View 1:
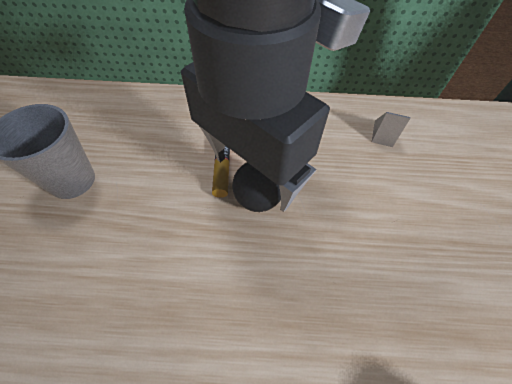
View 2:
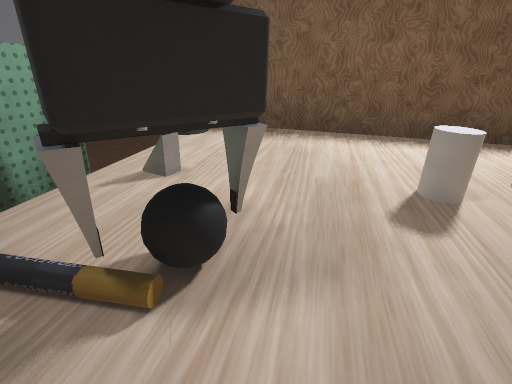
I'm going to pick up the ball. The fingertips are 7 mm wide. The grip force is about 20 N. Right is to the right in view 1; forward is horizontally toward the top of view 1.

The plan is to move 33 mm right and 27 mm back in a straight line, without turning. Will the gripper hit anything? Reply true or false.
true
